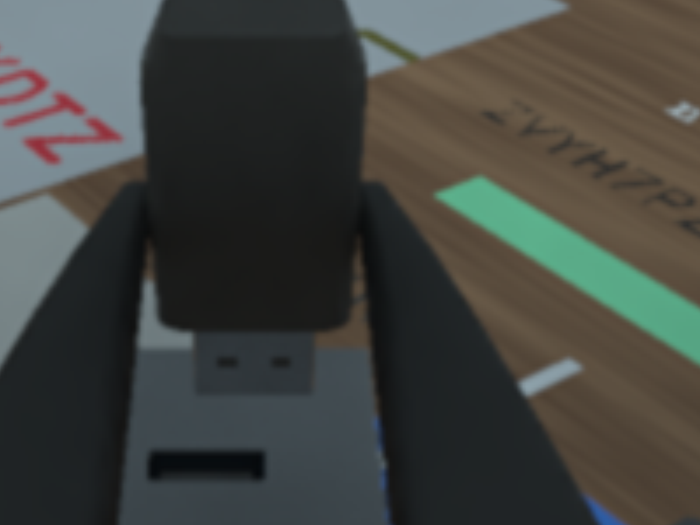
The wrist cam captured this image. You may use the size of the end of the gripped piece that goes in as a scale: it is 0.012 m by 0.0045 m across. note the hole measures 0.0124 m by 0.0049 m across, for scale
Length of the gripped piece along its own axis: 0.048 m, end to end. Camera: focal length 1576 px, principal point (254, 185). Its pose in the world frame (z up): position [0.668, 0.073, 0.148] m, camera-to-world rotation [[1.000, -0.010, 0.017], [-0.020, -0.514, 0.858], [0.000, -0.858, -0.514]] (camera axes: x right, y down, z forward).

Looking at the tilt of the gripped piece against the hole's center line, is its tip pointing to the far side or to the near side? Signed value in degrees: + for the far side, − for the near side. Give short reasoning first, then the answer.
Tip at (254, 378)
30 mm back along its center line: (253, 174)
If it were straight, that would be at (254, 118)
The difference has a component of 44.4 px to the near side
At about 5.48 px/mm, that's 44.4 / 5.48 = 8.1 mm
Its tail end leans asin(8.1 / 30) = 16° that way, so its tip points to the far side
Answer: 16
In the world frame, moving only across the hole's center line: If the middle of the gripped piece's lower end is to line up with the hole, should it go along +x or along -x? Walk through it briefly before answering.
Move right ≈ -5.1 mm, along [1.00, 0.00, 0.00]
Move to the far side ≈ -0.1 mm, along [0.00, 1.00, 0.00]
x: -5.1 × 1.0 + -0.1 × 0.0 = -5.1 mm
Answer: -x
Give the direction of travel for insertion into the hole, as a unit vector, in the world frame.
[0.00, 0.00, -1.00]
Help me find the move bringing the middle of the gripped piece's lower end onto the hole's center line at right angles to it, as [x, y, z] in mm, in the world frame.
[-5.1, -0.1, 0.0]
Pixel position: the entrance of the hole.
(206, 465)
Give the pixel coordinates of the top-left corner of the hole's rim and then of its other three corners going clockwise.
(148, 449), (265, 449), (265, 480), (146, 481)
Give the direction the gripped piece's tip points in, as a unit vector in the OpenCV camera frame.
[0.00, 0.69, 0.73]
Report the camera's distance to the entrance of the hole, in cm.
16.9 cm
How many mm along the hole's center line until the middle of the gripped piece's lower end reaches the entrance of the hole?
11.4 mm
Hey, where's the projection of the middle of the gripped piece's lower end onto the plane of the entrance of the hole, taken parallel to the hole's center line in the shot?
(254, 464)
